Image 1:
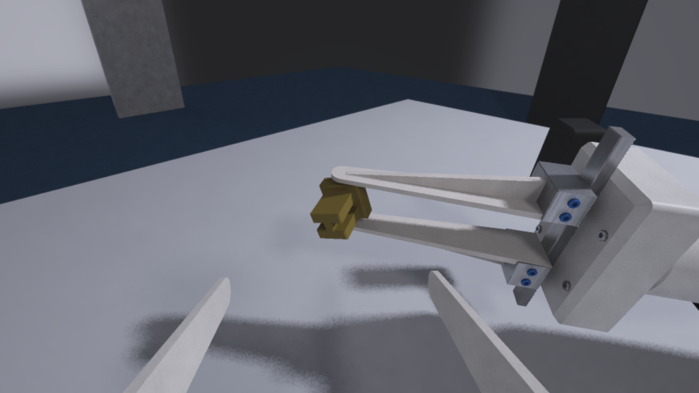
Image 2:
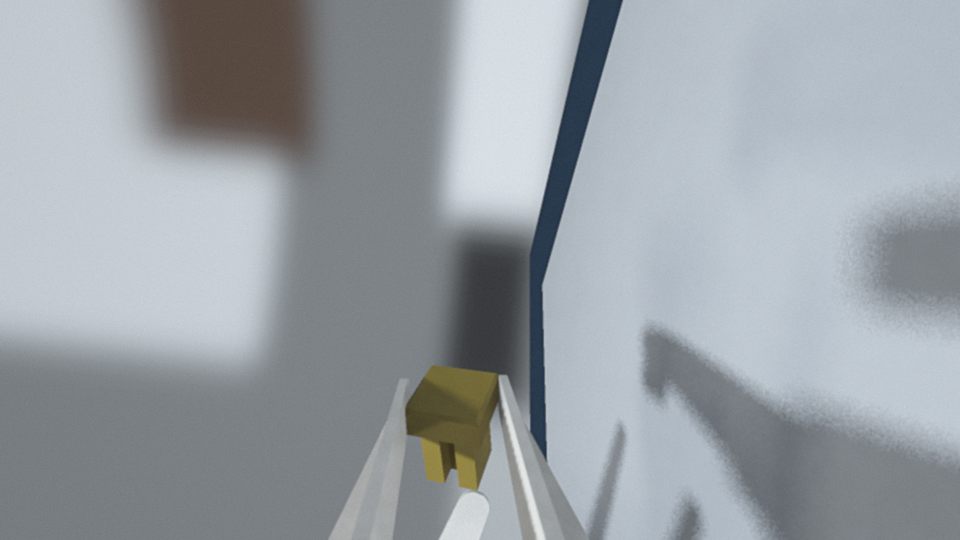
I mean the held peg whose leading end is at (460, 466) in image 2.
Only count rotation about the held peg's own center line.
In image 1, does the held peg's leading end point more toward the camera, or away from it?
Toward

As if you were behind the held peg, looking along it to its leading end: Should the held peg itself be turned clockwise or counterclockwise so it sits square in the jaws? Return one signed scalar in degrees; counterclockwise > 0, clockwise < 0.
20
